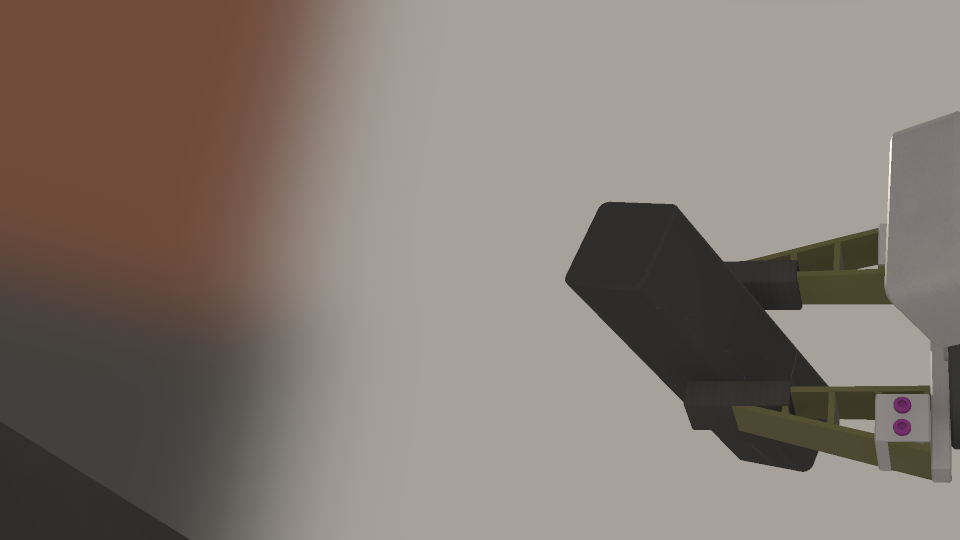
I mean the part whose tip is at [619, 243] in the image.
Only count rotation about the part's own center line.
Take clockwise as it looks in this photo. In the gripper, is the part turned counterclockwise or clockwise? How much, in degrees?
Clockwise, 18°

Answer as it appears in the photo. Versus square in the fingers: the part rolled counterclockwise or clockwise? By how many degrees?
Clockwise, 18°

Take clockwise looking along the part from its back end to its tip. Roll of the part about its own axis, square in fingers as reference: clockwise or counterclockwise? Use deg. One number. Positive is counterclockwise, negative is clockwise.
18

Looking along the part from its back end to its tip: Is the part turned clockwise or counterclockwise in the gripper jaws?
Counterclockwise
